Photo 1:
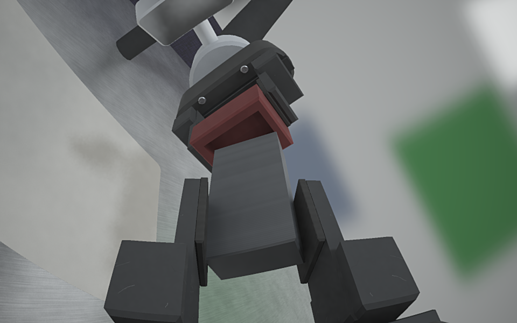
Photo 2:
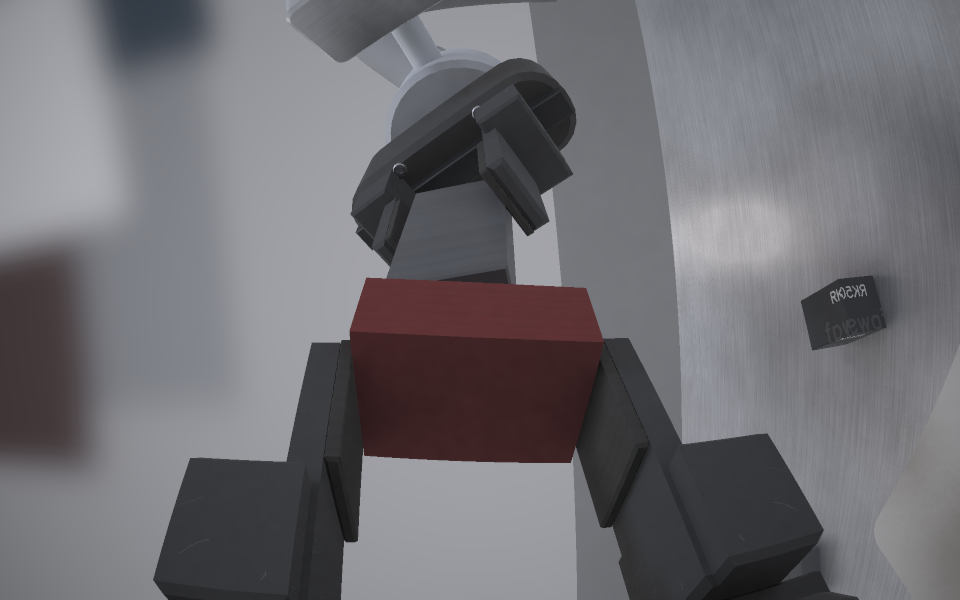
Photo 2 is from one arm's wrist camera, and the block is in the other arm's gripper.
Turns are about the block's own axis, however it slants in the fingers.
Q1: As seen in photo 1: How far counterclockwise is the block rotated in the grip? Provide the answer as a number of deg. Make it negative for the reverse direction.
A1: 24
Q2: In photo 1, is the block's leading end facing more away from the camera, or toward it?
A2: Away
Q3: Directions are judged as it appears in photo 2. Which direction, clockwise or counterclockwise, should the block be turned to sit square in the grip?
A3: Counterclockwise
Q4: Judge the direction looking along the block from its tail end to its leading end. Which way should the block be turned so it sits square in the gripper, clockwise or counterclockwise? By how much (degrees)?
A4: Clockwise, 24°
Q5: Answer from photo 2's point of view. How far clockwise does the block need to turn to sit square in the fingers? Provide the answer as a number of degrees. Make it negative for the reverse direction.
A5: -24
